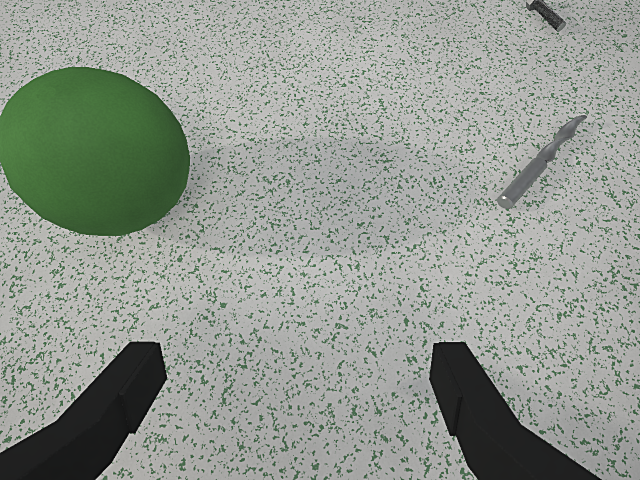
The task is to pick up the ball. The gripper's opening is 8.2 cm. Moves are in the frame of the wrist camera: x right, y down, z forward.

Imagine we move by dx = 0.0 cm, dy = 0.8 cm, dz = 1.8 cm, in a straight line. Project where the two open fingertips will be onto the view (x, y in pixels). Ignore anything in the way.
[187, 365] and [416, 366]

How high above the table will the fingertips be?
2.1 cm

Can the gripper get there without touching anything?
Yes.
